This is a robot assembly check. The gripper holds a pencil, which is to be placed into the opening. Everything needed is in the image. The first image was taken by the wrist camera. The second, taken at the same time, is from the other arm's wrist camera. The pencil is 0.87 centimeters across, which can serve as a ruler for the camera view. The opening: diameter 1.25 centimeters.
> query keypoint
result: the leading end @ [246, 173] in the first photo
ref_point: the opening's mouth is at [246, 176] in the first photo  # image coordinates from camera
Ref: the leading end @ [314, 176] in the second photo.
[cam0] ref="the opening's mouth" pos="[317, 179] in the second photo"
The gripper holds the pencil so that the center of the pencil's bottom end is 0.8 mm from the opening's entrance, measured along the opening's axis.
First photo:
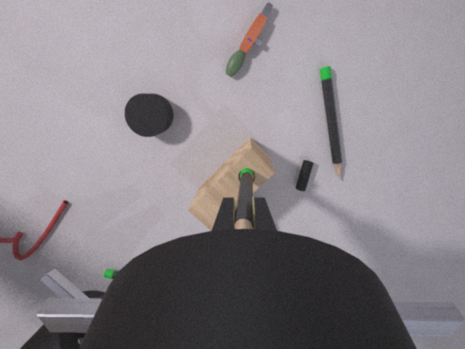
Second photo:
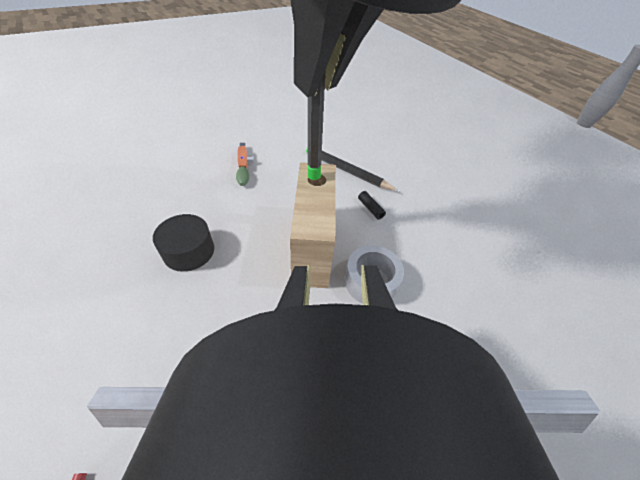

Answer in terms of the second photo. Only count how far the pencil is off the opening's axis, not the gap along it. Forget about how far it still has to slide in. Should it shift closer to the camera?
Yes
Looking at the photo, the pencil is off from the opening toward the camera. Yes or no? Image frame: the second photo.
No
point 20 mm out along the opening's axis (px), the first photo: [246, 186]
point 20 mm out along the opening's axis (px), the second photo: [318, 153]
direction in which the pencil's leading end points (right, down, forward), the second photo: [-0.05, 0.64, 0.77]
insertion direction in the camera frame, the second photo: [-0.07, 0.64, 0.76]
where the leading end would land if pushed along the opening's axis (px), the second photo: [314, 177]
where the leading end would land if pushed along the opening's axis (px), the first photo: [246, 173]
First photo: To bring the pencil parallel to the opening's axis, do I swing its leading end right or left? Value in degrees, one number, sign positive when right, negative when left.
-1.3
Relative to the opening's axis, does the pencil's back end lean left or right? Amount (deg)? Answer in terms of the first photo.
1.3° left
